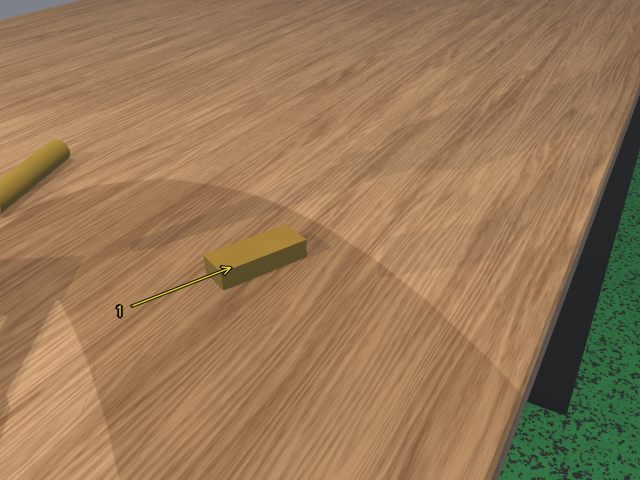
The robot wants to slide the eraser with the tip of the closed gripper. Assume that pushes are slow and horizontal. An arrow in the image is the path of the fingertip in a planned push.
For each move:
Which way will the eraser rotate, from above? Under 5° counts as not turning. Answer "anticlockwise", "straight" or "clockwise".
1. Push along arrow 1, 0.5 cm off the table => straight
